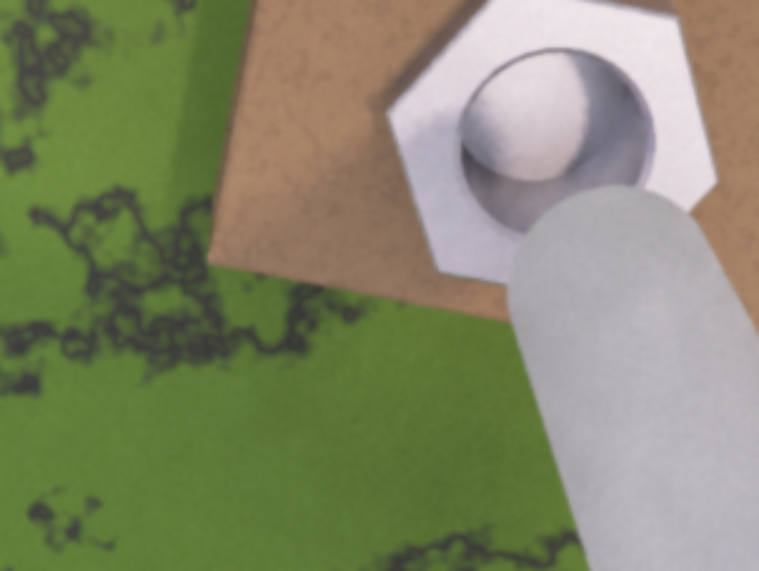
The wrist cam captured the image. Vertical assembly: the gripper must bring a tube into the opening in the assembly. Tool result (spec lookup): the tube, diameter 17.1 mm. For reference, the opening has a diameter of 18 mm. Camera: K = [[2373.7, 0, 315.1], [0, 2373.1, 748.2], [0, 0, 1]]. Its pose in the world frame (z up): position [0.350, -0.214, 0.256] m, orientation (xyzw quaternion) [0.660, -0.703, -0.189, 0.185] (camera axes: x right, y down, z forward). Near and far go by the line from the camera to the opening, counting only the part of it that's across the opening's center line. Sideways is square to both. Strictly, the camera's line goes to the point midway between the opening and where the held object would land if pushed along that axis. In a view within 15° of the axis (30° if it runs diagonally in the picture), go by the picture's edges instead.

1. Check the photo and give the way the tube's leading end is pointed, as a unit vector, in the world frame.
[0.02, 0.04, -1.00]
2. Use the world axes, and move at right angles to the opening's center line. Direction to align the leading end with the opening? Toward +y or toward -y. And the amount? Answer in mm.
+y, 1 mm
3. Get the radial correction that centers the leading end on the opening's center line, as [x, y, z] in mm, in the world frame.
[0.1, 0.9, 0.0]
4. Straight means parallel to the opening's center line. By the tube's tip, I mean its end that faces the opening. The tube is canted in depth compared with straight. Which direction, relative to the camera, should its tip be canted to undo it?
Away from the camera
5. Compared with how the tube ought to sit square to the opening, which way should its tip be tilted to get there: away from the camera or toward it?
Away from the camera
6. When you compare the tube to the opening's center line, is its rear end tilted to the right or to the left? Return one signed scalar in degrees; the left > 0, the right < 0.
-2
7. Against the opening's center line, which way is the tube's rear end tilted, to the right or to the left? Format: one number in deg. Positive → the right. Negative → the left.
2
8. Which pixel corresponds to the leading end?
[610, 286]
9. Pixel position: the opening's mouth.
[554, 149]
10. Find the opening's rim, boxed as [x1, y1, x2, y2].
[461, 55, 647, 240]
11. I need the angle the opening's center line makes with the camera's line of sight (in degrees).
18°
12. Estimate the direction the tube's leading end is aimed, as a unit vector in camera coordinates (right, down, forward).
[-0.05, -0.53, 0.85]
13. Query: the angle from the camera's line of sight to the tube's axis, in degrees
23°
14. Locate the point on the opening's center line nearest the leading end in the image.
[599, 286]
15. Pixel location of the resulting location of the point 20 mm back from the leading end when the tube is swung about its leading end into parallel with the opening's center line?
[641, 377]
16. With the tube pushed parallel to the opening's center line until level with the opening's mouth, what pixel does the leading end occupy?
[563, 149]
